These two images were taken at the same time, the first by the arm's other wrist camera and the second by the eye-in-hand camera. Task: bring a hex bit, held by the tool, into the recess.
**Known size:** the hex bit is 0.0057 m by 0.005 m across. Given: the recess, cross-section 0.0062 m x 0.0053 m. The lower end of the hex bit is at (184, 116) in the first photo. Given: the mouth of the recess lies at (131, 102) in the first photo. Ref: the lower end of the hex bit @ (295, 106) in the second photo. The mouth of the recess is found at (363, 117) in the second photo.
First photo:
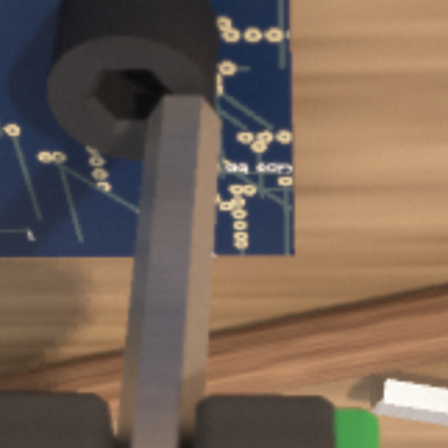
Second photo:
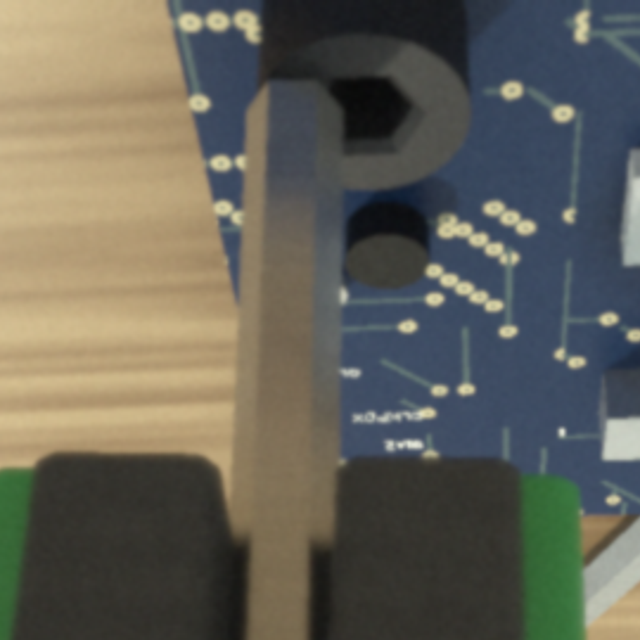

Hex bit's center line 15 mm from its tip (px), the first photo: (172, 265)
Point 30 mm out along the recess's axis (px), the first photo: (96, 436)
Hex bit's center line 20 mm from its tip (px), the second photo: (287, 389)
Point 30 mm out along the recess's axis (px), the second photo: (362, 550)
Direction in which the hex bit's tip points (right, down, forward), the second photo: [-0.01, -0.90, 0.44]
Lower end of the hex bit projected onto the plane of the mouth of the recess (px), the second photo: (295, 103)
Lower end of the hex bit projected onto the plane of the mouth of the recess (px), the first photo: (184, 114)
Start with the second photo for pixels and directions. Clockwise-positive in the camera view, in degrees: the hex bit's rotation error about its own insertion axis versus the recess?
3°
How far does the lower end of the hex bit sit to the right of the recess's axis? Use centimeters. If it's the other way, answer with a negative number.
-0.4
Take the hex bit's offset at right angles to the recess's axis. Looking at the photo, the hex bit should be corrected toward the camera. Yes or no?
No
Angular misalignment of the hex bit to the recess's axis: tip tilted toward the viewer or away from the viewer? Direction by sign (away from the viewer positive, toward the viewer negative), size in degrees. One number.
-2
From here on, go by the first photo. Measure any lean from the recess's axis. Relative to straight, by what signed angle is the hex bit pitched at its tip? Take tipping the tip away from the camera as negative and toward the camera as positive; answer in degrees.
-2°
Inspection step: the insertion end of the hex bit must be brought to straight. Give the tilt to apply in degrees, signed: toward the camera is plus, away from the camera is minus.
2°
